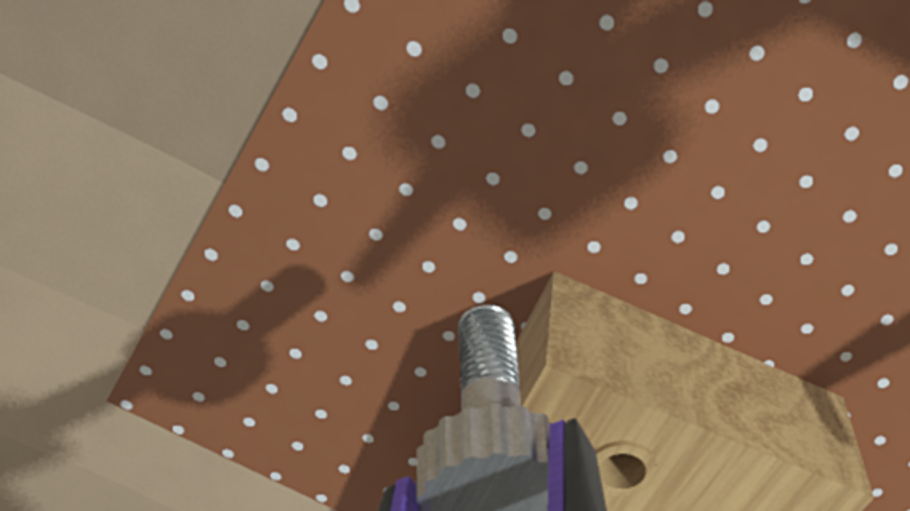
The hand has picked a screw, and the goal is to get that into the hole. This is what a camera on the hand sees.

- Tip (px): (486, 324)
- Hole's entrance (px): (622, 471)
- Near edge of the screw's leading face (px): (486, 304)
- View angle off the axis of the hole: 42°
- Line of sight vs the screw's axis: 42°
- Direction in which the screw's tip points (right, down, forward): [-0.14, -0.75, 0.65]
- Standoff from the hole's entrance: 13.8 mm
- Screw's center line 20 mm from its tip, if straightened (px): (474, 392)
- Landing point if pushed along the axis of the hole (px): (493, 284)

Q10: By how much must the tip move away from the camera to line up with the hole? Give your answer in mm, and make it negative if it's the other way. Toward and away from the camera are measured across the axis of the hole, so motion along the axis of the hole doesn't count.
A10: 45.6

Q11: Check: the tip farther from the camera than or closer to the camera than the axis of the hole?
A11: Closer

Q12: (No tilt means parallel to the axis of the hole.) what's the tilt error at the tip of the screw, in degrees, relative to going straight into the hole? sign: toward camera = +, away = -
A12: +9°

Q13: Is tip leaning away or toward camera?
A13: toward

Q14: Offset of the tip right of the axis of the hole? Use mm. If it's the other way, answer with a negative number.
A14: -28.6

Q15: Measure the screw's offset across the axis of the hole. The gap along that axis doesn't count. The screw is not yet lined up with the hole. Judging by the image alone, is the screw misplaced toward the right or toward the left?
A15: Toward the left
